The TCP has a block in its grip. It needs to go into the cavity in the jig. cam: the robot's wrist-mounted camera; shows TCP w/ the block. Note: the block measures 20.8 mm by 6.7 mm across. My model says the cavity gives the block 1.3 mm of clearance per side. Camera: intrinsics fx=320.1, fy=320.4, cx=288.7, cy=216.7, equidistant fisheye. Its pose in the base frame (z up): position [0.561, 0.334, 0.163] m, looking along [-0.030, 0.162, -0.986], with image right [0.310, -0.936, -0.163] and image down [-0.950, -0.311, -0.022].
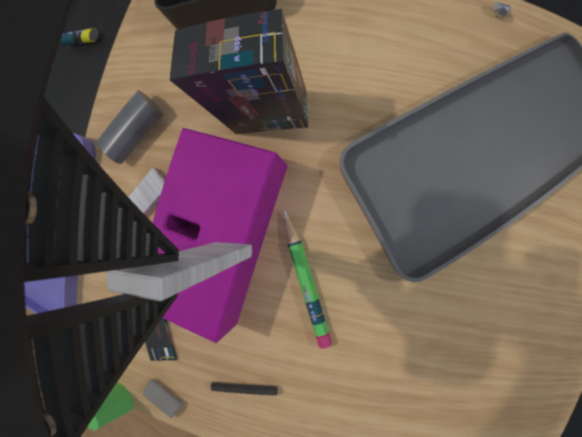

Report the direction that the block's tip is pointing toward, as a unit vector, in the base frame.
[0.05, 0.00, -1.00]
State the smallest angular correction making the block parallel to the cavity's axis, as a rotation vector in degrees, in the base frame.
[0, 3, 0]
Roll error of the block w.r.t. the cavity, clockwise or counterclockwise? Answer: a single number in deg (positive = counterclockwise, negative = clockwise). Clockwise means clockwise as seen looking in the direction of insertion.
16
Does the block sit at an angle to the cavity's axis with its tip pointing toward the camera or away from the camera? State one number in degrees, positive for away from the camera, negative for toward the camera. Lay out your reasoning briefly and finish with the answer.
If it were straight, the block would be seen about 20° from end-on
It's seen about 22° from end-on
Its back end leans 22 - 20 = 2° away from the camera, so its tip points toward the camera
=> -2
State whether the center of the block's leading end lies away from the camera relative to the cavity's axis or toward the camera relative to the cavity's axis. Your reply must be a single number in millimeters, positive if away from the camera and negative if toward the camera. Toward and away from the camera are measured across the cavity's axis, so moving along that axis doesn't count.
-35.8
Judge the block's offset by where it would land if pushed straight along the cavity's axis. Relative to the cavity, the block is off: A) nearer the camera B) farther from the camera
A
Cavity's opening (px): (181, 226)
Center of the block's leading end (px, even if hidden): (233, 249)
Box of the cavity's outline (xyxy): [164, 214, 199, 239]
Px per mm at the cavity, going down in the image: 1.7
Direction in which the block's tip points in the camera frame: [0.18, -0.03, 0.98]
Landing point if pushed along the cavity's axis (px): (240, 247)
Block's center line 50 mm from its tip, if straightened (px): (189, 259)
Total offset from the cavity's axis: 38.9 mm
